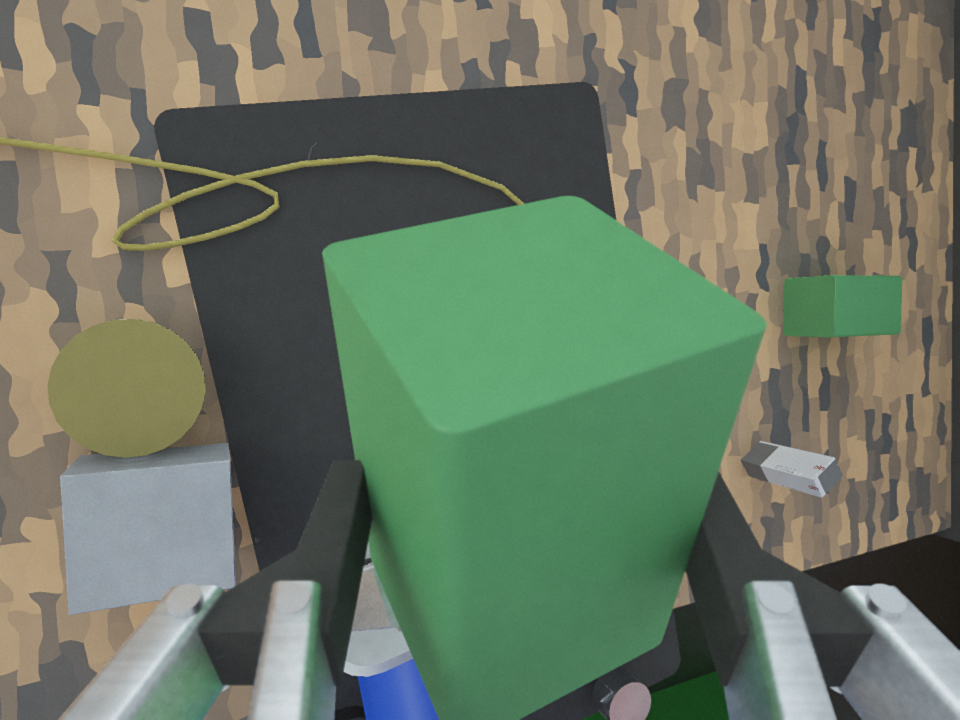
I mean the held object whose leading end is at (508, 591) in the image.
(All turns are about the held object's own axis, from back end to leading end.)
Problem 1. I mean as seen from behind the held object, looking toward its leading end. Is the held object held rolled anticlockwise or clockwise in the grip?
Anticlockwise

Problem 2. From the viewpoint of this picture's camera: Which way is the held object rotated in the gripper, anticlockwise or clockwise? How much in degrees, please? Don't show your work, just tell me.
Anticlockwise, 27 degrees

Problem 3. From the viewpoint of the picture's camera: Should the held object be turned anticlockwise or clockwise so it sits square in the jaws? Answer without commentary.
Clockwise
